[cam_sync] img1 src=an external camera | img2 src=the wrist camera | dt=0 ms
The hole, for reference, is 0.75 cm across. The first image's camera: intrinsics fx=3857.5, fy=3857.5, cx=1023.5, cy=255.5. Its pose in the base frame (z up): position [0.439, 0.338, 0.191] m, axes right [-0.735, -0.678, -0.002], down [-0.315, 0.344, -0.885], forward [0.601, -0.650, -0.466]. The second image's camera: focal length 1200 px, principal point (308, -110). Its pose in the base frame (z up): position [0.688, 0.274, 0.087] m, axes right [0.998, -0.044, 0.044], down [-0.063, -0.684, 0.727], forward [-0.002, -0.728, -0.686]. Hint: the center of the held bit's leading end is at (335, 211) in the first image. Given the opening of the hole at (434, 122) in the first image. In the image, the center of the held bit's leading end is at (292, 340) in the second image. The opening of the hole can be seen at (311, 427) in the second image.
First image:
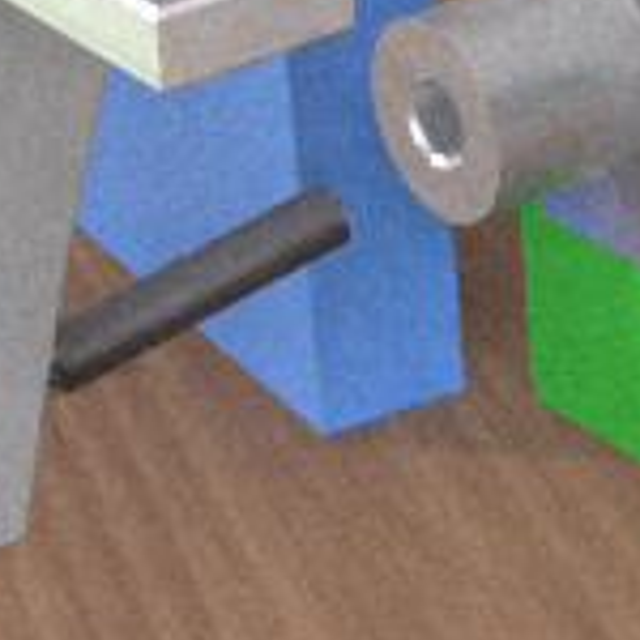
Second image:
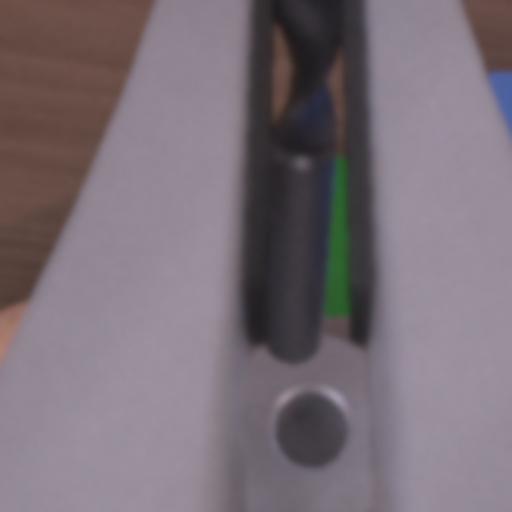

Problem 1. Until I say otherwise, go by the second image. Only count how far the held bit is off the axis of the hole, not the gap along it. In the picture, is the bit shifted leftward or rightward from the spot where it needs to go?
It's shifted leftward.

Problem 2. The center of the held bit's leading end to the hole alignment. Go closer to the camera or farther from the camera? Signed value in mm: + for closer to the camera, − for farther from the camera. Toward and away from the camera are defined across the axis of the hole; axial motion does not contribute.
3.6

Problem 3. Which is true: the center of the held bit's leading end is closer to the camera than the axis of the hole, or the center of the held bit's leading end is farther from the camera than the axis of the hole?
farther

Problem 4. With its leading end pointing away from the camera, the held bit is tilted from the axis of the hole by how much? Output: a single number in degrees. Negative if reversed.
-9.2
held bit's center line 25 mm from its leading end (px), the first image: (86, 345)
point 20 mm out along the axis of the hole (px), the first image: (241, 192)
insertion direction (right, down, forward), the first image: [0.73, -0.32, 0.61]
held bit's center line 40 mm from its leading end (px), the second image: (308, 37)
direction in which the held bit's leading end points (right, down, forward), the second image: [-0.04, 0.79, 0.61]
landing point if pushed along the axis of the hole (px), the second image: (291, 389)
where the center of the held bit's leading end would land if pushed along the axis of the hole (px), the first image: (450, 167)
